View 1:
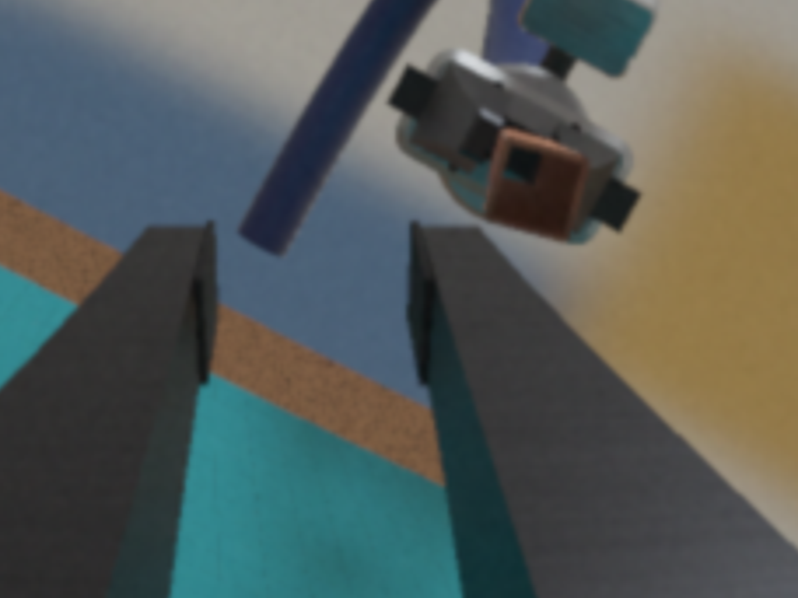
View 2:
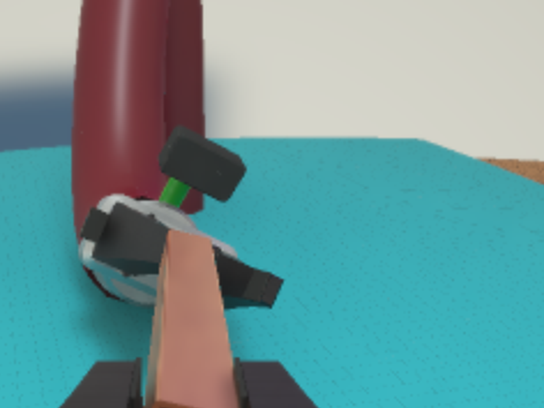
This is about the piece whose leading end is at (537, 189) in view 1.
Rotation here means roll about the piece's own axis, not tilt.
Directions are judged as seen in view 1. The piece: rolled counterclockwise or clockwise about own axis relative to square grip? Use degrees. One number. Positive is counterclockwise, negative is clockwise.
+14
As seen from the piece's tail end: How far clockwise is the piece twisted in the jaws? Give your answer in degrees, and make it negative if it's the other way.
+14
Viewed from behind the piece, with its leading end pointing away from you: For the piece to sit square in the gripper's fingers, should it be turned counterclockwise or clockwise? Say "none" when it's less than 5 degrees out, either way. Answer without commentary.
Counterclockwise
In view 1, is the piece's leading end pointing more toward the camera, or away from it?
Toward
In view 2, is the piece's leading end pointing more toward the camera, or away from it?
Away
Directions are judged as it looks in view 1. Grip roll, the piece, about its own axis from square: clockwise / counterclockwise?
Counterclockwise
